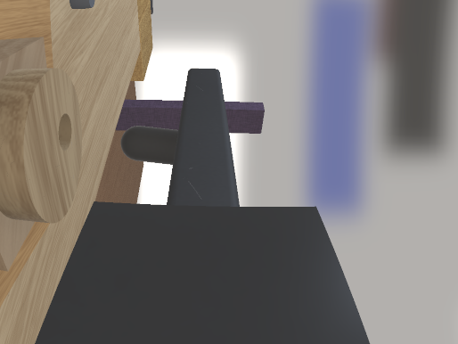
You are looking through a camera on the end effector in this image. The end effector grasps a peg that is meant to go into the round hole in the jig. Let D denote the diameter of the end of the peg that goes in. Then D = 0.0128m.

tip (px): (121, 141)
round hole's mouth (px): (65, 132)
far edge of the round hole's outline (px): (71, 132)
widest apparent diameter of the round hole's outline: 37 px
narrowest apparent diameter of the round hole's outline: 13 px
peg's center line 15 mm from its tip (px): (161, 145)
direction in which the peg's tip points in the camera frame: [-0.99, -0.11, -0.02]
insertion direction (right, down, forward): [-1.00, -0.02, 0.02]
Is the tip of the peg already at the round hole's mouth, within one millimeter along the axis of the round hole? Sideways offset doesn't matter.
no
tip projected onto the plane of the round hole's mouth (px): (57, 139)
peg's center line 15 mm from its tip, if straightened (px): (161, 142)
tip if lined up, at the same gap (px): (126, 133)
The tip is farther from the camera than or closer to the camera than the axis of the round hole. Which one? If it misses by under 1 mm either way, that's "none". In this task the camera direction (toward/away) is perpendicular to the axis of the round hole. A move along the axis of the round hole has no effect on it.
closer
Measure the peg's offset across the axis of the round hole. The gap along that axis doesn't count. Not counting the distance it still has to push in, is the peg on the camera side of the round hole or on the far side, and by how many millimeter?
On the camera side, 8.5 mm.
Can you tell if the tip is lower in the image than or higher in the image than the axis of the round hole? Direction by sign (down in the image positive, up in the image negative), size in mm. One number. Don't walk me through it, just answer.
3.0
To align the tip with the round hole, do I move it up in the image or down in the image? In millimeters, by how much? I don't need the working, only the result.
up, 3.0 mm
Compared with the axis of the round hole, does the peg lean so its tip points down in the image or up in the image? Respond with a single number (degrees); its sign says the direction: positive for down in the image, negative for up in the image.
-5
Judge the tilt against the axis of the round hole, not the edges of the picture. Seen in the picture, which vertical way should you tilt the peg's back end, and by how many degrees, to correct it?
Up, 5°
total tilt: 6°
